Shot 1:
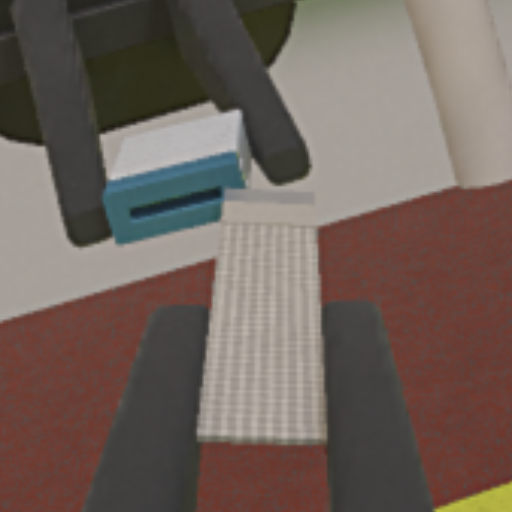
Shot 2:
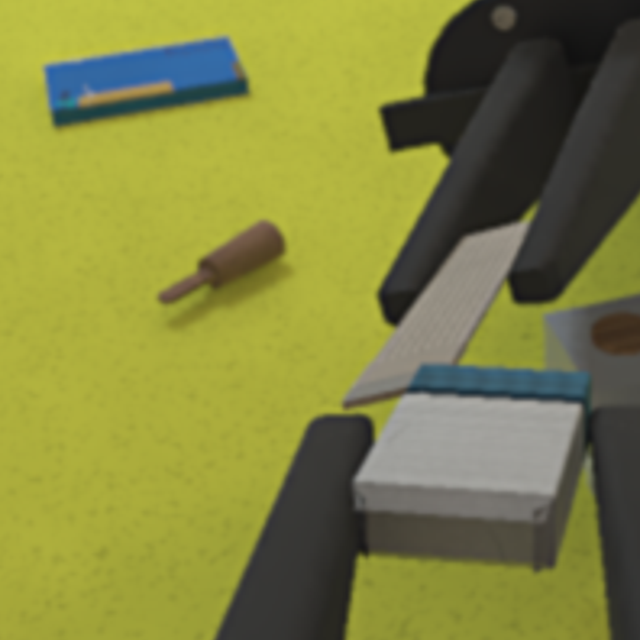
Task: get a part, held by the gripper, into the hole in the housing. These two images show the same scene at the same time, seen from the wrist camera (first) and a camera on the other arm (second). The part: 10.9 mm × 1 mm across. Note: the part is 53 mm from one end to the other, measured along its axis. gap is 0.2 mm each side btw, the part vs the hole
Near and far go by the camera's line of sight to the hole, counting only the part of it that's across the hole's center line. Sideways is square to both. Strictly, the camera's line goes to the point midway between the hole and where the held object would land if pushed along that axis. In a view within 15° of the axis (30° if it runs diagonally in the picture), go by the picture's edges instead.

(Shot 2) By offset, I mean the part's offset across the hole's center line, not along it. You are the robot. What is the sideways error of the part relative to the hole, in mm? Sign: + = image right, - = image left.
-10.2 mm
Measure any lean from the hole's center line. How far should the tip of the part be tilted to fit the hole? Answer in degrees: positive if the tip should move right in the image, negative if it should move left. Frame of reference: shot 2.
+1.6°
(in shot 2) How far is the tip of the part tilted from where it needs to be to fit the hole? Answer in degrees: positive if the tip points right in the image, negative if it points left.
-1.6°
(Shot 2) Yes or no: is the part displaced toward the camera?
No
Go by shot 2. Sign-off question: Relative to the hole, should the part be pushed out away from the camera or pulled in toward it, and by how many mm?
In toward the camera, 5.9 mm
